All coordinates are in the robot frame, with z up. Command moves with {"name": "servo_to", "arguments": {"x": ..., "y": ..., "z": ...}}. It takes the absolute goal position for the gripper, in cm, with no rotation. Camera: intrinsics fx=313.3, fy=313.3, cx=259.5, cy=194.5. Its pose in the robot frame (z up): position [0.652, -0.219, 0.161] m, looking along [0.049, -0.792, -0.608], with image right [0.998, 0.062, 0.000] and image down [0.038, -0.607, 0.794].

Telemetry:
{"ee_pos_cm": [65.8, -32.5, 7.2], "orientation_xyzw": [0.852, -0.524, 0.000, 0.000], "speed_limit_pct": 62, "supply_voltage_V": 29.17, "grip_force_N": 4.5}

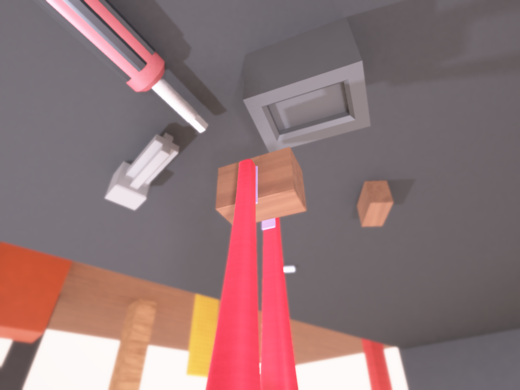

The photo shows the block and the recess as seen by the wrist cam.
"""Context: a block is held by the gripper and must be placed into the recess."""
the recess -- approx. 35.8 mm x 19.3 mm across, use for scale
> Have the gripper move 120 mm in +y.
{"name": "servo_to", "arguments": {"x": 65.8, "y": -20.5, "z": 7.2}}
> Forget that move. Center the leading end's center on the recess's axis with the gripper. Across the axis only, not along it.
{"name": "servo_to", "arguments": {"x": 68.0, "y": -31.3, "z": 7.2}}
